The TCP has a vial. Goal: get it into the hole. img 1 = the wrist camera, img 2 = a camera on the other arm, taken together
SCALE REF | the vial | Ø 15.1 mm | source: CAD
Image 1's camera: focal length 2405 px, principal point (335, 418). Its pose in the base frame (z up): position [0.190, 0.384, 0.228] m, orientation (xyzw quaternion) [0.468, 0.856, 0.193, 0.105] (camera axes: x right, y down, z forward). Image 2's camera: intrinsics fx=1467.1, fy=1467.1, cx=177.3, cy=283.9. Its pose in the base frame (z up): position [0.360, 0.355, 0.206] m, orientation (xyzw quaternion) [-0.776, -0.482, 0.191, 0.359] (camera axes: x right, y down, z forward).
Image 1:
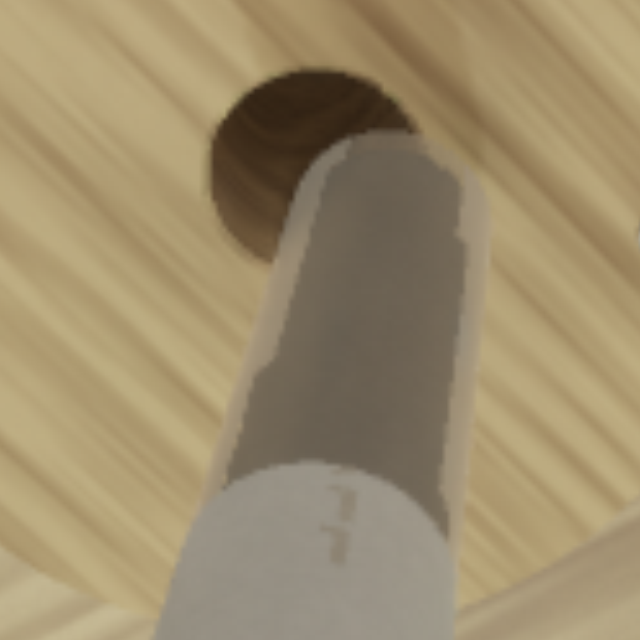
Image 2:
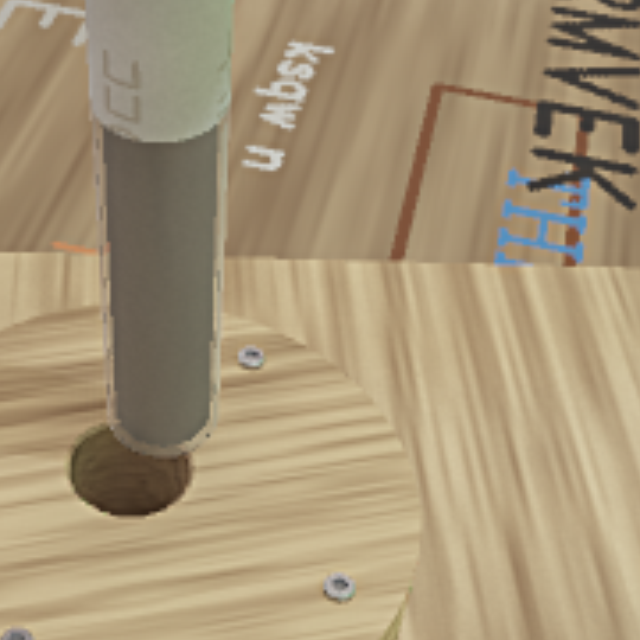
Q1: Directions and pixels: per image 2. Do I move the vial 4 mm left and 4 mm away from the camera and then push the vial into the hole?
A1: No. That move goes the wrong way. Tilt the vial's back end 3° right and 5° away from the camera, pivoting on its tip. Move the vial 4 mm left and 4 mm toward the camera. Then guide it straight in.
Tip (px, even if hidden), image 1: (391, 222)
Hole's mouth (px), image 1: (315, 176)
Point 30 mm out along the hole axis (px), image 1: (312, 330)
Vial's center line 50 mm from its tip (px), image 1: (327, 536)
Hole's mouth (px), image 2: (129, 466)
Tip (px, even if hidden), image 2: (163, 416)
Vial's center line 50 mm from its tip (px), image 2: (160, 138)
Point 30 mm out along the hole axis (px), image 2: (136, 305)
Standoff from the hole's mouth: 6 mm
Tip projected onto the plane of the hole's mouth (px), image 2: (161, 444)
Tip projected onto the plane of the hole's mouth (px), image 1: (390, 196)
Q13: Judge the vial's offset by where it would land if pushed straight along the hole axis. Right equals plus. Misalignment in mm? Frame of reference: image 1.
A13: 6 mm
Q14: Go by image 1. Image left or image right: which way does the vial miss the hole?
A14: Image right
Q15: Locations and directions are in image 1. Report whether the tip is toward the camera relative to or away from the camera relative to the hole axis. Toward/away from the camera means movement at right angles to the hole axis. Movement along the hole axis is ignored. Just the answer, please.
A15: Away
